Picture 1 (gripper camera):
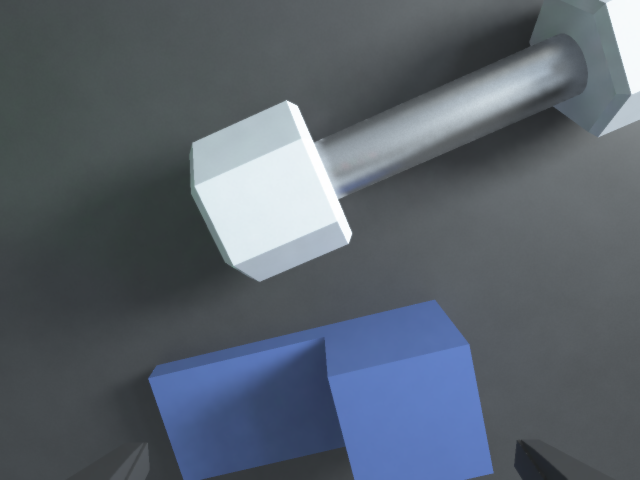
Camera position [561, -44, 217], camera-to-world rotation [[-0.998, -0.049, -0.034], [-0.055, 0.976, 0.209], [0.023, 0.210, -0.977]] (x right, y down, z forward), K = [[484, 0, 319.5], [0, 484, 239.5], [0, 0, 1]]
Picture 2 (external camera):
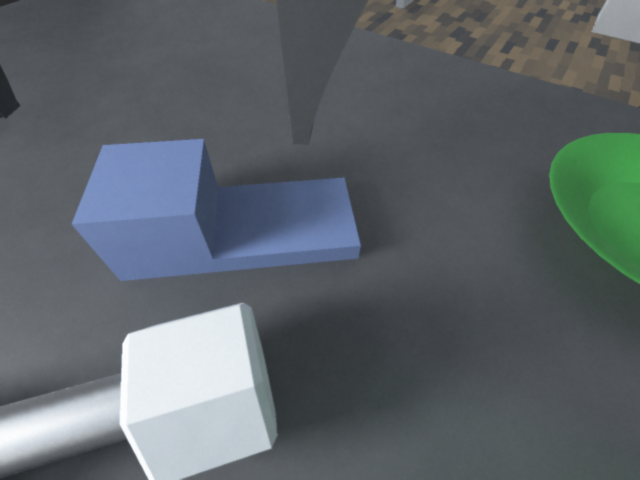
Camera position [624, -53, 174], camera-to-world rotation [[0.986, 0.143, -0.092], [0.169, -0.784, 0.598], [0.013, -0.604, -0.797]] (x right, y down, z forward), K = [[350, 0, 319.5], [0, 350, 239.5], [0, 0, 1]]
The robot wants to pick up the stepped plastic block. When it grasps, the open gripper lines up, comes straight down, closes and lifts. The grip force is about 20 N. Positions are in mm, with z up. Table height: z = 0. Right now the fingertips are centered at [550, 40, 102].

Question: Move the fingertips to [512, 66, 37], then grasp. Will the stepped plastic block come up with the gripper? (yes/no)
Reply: yes

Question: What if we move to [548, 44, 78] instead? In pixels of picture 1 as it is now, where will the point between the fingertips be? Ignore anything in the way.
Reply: [335, 416]

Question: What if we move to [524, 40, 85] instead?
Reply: [416, 424]
